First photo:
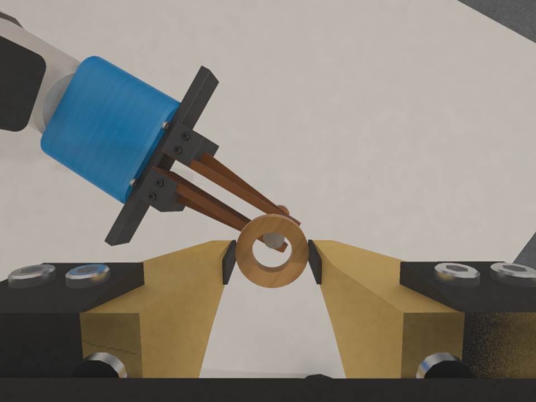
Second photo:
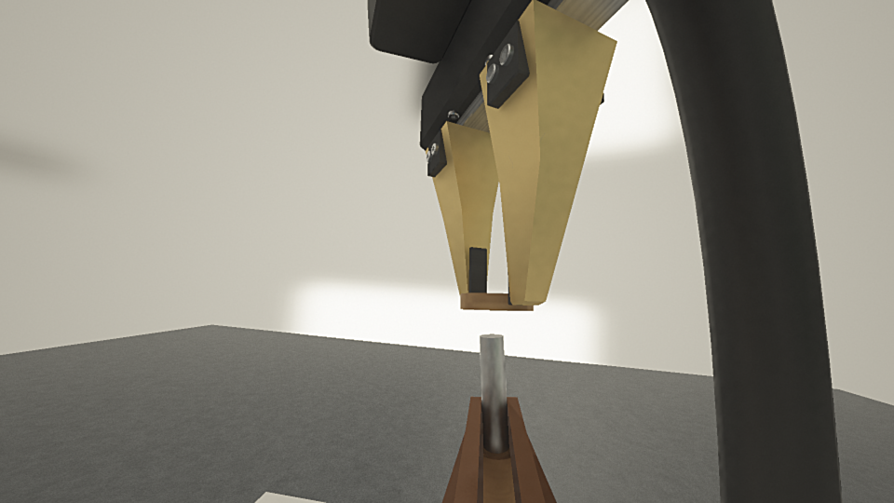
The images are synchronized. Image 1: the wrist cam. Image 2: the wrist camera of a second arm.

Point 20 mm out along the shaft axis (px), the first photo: (271, 247)
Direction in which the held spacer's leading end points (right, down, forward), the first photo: [0.01, -0.11, 0.99]
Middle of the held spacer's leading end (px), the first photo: (272, 248)
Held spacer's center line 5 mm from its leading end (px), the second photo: (496, 297)
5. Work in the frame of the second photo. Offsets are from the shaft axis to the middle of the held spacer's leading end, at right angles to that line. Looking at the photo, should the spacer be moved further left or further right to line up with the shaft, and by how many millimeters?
Further left, 2 mm
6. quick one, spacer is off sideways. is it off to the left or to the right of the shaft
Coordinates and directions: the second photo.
to the right
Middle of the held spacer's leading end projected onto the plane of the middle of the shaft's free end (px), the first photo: (273, 244)
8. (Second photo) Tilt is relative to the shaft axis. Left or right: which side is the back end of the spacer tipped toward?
Right
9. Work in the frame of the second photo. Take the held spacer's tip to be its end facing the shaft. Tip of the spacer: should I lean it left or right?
Right.
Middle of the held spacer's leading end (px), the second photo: (496, 310)
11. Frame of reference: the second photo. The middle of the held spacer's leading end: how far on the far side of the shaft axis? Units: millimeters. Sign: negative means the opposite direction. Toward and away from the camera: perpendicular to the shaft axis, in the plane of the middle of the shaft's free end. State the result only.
1
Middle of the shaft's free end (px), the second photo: (491, 335)
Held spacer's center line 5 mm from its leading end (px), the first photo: (272, 252)
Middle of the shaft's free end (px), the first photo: (273, 238)
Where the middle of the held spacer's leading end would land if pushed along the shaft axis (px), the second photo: (497, 335)
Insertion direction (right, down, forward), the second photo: [0.03, 0.99, -0.10]
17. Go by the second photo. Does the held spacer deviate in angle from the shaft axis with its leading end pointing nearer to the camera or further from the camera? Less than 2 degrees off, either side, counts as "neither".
Nearer
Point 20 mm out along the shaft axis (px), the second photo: (488, 281)
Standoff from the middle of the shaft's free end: 9 mm
